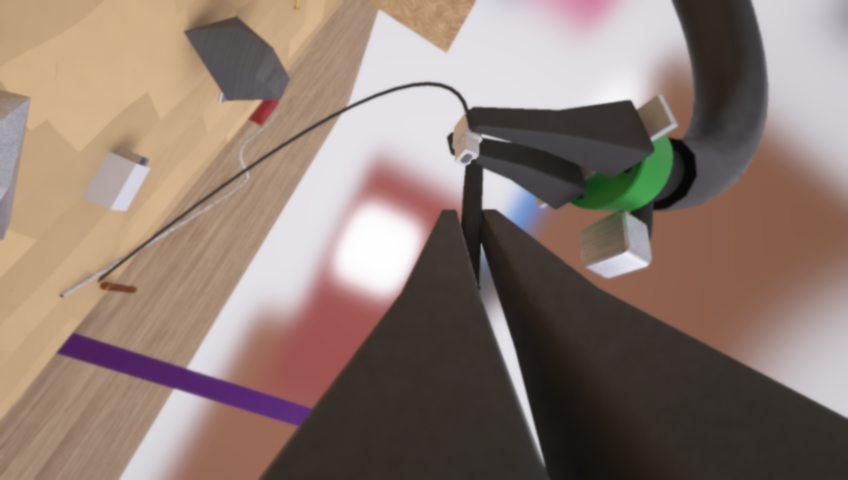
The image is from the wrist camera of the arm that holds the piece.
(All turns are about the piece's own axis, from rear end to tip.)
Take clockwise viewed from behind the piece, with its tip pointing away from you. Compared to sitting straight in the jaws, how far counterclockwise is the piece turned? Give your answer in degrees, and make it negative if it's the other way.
2

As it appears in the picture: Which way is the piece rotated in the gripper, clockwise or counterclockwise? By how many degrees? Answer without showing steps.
counterclockwise, 2°

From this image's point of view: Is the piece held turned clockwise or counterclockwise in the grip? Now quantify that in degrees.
counterclockwise, 2°
